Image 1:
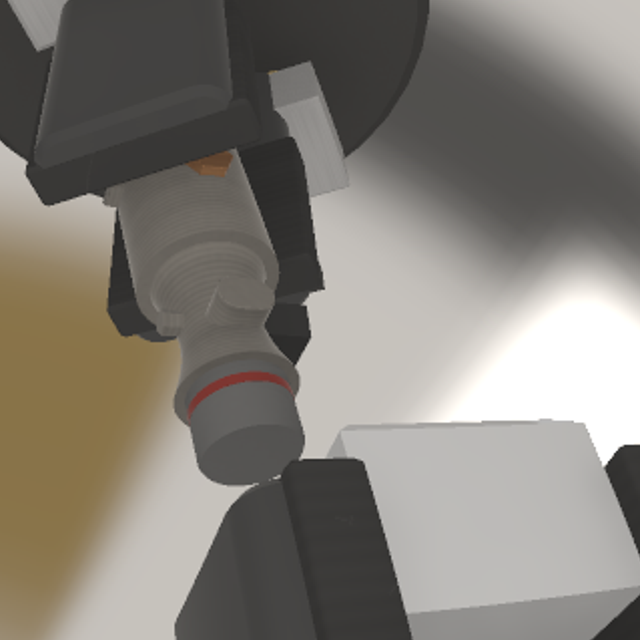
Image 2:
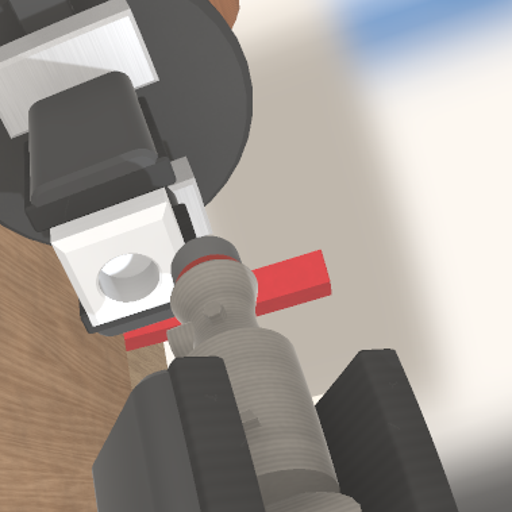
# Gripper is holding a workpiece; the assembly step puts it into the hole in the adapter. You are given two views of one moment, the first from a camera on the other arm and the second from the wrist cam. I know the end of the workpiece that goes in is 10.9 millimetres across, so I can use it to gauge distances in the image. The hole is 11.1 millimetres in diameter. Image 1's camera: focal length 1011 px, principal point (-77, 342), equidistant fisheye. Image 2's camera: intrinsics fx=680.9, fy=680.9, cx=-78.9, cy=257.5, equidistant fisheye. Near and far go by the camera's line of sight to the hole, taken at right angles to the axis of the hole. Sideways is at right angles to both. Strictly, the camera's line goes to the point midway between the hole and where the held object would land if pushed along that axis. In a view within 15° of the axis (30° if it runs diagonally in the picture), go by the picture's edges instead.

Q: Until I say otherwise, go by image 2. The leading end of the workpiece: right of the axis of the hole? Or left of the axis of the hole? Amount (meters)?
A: 0.0128 m right

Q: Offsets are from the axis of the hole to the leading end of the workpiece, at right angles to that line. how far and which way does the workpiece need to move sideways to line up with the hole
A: 12.8 mm left

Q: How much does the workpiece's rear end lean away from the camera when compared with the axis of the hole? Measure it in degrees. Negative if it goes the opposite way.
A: -1

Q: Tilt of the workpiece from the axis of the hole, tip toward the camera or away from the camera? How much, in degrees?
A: 1 deg away

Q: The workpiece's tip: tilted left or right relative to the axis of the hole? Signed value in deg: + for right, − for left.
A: 0

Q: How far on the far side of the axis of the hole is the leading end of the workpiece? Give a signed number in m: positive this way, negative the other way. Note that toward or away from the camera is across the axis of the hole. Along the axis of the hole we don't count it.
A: -0.0104

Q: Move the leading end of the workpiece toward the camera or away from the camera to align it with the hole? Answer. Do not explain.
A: Away
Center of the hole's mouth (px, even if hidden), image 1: (427, 484)
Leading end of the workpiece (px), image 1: (252, 456)
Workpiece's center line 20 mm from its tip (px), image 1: (213, 304)
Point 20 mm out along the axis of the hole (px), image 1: (363, 304)
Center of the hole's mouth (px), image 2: (129, 280)
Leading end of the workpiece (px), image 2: (204, 263)
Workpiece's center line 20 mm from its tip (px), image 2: (232, 358)
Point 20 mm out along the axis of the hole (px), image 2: (143, 362)
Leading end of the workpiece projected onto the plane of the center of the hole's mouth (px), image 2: (188, 215)
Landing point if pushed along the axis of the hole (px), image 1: (278, 574)

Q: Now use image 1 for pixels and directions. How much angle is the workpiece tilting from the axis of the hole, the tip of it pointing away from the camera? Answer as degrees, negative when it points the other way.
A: 1
